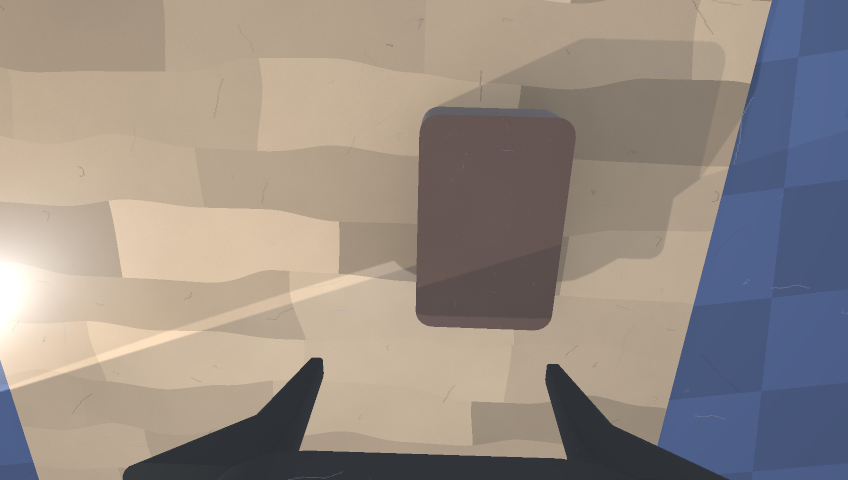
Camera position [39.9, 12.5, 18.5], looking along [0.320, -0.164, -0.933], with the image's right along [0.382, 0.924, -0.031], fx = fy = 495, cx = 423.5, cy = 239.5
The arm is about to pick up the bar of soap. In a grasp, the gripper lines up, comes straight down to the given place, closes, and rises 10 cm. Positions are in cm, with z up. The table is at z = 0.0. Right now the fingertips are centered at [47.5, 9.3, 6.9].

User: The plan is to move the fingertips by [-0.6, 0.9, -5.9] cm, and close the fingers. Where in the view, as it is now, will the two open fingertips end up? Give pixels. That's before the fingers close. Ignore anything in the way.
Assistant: [369, 255] and [532, 258]

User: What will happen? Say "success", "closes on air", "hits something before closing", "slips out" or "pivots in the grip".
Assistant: hits something before closing

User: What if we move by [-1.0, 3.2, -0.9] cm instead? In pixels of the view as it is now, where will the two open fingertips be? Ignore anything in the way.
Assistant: [415, 286] and [639, 291]
